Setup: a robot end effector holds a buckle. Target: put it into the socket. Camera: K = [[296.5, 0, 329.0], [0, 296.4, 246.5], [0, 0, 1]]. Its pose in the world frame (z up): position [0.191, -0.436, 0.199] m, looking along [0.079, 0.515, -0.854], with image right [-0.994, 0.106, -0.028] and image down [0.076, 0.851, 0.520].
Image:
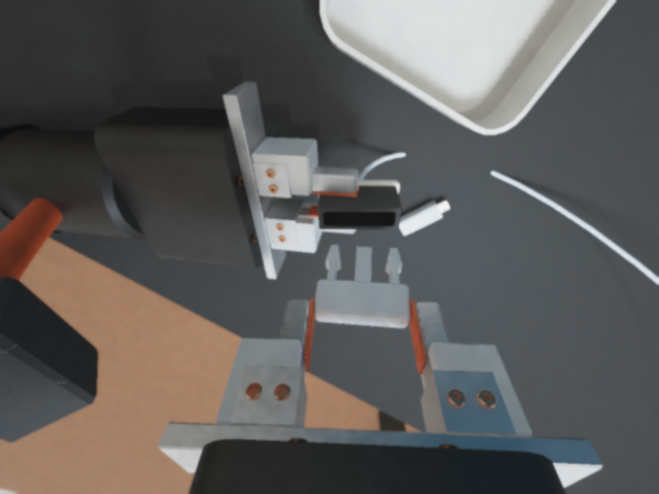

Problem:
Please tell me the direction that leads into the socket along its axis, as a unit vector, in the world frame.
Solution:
[-0.04, -0.16, -0.99]
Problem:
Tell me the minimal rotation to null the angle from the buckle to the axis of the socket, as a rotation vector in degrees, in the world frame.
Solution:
[10, -5, 0]
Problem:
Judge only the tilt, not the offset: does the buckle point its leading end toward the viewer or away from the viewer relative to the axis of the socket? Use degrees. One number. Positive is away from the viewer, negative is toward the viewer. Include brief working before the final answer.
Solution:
If it were straight, the buckle would be seen about 42° from end-on
It's seen about 52° from end-on
Its rear end leans 52 - 42 = 10° away from the viewer, so its leading end points toward the viewer
Answer: -10
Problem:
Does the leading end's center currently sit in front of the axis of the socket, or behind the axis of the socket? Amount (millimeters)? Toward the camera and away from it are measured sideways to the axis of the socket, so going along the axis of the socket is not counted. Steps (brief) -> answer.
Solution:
Leading end at (363, 251), socket at (359, 219)
Gap along the axis ≈ 12.5 mm
Pushed straight in, it lands at (362, 234)
Its miss has a component of 15.3 px away from the viewer
Scale that way ≈ 1.66 px/mm
Offset = 15.3 / 1.66 = 9.2 mm
Answer: Behind, 9.2 mm
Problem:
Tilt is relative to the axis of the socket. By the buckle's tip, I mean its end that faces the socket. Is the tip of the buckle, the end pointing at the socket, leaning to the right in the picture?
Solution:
Yes
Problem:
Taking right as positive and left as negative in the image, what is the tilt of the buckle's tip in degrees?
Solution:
5°
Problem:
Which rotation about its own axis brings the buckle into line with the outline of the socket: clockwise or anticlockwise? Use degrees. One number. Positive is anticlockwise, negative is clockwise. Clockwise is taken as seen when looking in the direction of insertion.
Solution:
0
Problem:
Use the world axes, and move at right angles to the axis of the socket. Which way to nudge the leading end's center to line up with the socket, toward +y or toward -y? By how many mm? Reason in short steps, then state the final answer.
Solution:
Move to the right ≈ -1.3 mm, along [-1.00, 0.00, 0.04]
Move away from the viewer ≈ -9.2 mm, along [0.00, 0.99, -0.16]
y: -1.3 × 0.0 + -9.2 × 0.99 = -9.1 mm
Answer: -y, 9.1 mm
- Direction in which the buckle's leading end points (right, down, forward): [0.11, -0.77, 0.62]
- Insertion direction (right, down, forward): [0.05, -0.66, 0.75]
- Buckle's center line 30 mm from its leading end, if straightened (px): (367, 303)
